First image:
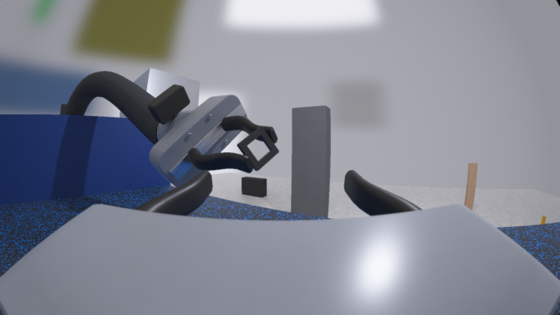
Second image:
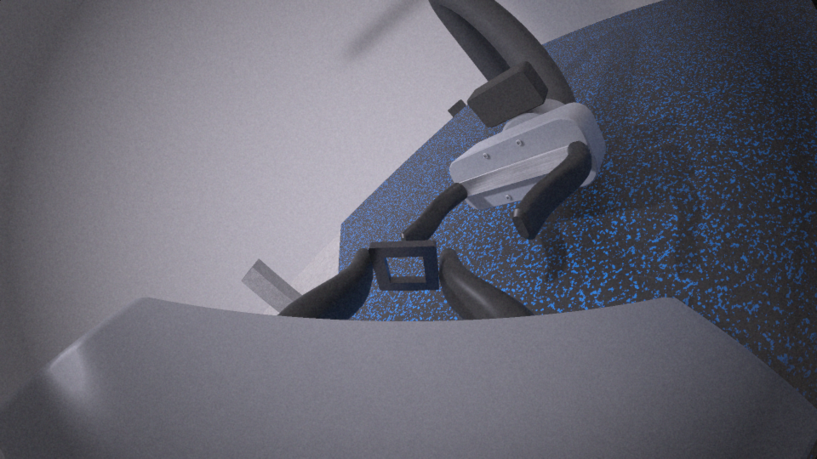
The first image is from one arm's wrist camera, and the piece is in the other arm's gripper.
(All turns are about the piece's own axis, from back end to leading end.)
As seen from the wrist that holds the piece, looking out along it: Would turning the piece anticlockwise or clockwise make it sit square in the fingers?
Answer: clockwise

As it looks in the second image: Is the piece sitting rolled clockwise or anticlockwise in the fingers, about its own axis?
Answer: anticlockwise

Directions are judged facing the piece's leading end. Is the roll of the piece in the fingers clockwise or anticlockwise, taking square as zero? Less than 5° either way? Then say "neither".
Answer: clockwise

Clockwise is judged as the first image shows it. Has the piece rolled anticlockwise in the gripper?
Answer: no

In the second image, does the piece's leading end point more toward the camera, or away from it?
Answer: away
